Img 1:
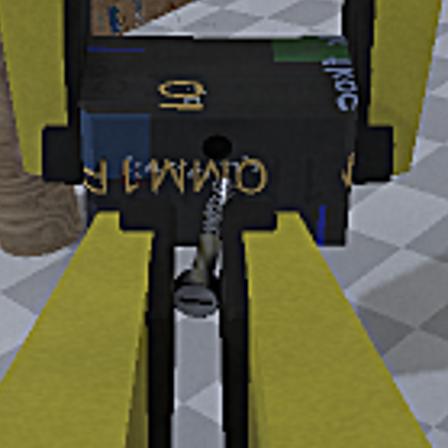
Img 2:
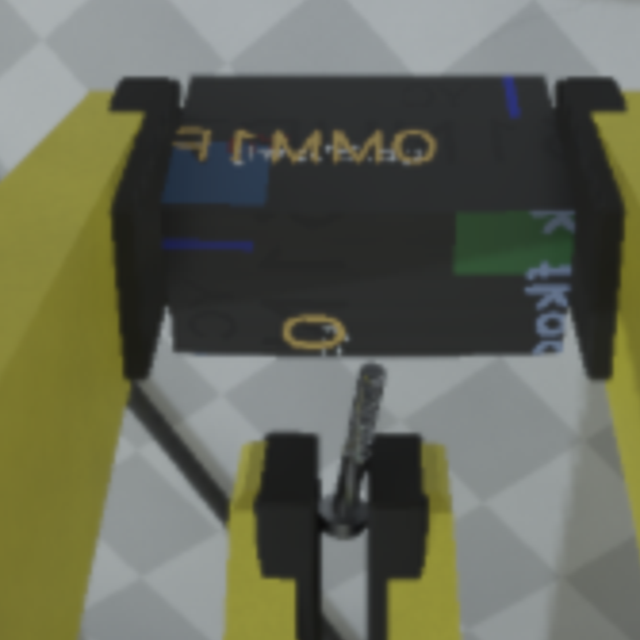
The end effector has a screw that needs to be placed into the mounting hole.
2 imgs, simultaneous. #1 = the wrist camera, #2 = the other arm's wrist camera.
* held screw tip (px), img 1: (223, 185)
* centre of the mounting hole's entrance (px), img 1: (217, 147)
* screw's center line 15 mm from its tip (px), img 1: (207, 255)
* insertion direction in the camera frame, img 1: [0.00, -0.44, 0.90]
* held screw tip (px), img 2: (373, 370)
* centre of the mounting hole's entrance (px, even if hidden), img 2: (365, 327)
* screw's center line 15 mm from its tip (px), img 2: (352, 470)
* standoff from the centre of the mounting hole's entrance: 7 mm
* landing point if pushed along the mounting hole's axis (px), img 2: (373, 320)
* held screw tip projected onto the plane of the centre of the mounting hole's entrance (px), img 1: (223, 154)
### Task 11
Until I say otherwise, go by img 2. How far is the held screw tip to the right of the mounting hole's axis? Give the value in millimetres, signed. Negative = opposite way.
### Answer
1
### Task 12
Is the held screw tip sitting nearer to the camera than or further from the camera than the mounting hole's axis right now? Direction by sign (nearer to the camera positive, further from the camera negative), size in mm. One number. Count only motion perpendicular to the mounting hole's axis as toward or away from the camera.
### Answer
-1
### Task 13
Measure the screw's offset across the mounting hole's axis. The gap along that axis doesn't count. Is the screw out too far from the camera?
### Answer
Yes
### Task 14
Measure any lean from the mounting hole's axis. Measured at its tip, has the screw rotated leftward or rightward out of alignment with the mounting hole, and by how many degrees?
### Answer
Rightward, 9°
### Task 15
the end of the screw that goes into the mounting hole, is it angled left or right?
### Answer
right
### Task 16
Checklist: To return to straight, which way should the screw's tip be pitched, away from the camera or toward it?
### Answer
The tip should be pitched 2° toward the camera.
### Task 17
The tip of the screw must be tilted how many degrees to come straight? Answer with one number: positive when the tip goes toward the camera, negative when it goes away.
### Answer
+2°
